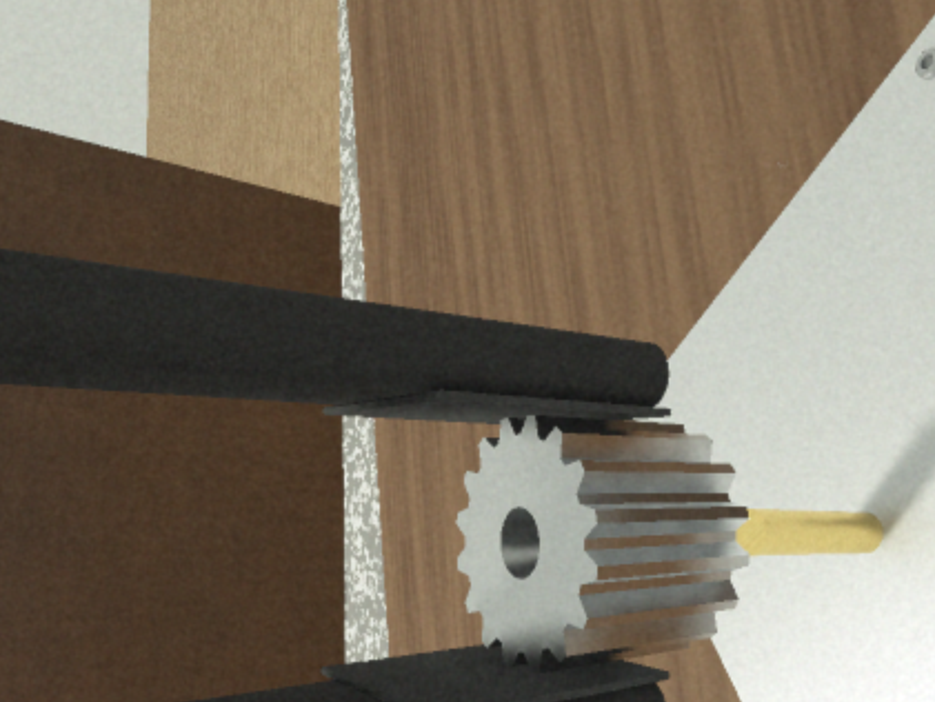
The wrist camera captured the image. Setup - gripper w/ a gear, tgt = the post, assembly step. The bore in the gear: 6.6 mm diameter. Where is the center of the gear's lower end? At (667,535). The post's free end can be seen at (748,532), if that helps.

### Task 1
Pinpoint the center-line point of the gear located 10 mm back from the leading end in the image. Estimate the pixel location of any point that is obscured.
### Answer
(590,539)
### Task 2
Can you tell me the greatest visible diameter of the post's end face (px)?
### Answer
48
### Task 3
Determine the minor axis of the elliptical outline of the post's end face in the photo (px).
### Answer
35
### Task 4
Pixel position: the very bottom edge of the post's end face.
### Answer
(748,556)
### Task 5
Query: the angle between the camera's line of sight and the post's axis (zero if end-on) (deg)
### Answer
43
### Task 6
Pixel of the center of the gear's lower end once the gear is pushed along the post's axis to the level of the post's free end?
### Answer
(807,535)
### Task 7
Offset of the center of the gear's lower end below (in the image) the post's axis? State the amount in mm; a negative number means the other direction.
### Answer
+0.4
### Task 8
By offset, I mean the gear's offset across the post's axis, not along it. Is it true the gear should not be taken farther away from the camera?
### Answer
No
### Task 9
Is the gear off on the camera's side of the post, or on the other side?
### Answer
the camera's side
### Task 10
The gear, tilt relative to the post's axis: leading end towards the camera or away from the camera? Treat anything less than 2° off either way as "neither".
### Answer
neither
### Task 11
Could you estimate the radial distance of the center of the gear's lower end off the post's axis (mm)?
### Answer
9.8
